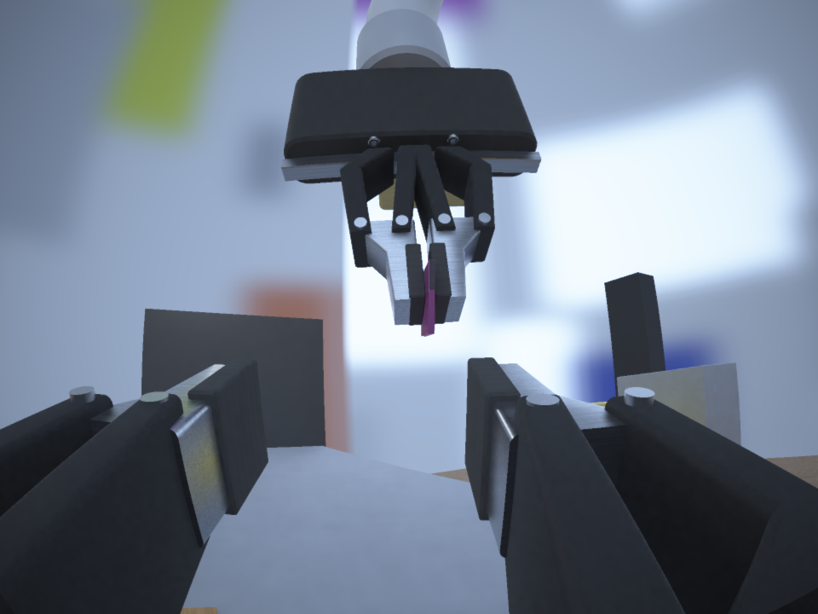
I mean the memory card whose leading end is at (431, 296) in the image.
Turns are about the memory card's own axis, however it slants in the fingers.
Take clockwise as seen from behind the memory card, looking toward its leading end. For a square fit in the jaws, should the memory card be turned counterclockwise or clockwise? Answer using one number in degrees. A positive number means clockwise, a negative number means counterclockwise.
4.0
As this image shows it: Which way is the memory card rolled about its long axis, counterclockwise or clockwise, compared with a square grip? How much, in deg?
4.0 degrees clockwise
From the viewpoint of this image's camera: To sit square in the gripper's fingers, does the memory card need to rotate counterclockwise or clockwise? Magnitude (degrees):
4.0 degrees counterclockwise
